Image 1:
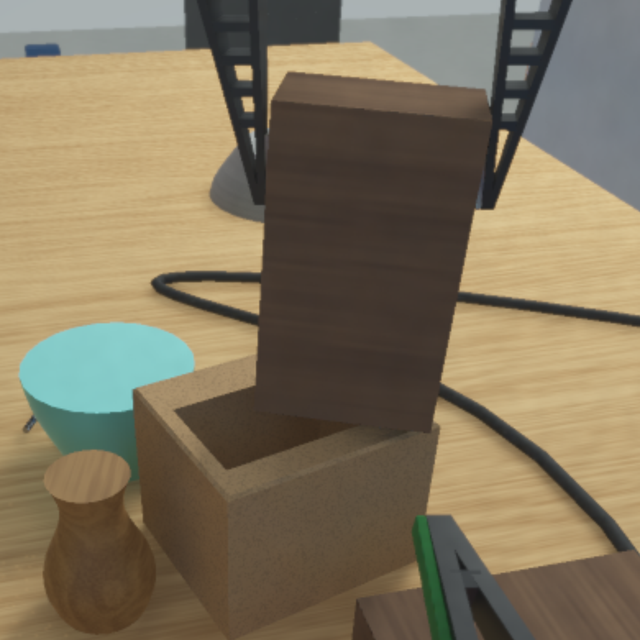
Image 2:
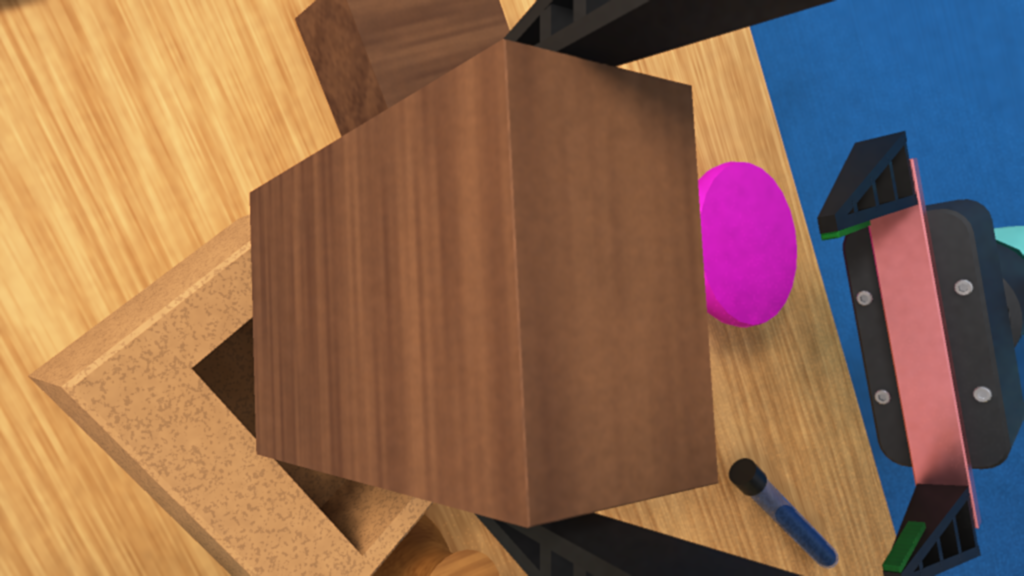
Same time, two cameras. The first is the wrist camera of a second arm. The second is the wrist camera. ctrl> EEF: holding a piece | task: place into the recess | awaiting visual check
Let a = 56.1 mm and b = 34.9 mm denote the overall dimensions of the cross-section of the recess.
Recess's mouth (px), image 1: (279, 412)
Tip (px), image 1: (345, 395)
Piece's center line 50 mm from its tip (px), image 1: (364, 240)
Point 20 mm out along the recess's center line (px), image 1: (281, 356)
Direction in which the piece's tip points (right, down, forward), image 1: [-0.05, 0.81, 0.59]
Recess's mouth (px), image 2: (341, 409)
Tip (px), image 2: (326, 320)
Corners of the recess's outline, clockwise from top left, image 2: (191, 368), (320, 259), (461, 441), (362, 556)
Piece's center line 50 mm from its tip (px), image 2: (450, 303)
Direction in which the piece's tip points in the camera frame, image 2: [-0.59, 0.08, 0.80]
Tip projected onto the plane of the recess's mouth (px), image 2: (316, 320)
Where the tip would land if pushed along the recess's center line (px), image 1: (344, 409)
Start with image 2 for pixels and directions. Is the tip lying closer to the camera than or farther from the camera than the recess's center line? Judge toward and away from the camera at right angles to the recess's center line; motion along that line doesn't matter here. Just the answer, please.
Closer
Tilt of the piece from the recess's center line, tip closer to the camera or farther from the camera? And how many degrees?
Farther, 1 degree
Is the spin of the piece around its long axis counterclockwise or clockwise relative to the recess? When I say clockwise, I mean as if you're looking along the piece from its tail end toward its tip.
Clockwise
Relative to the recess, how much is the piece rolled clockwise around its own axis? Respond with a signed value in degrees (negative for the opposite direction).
39
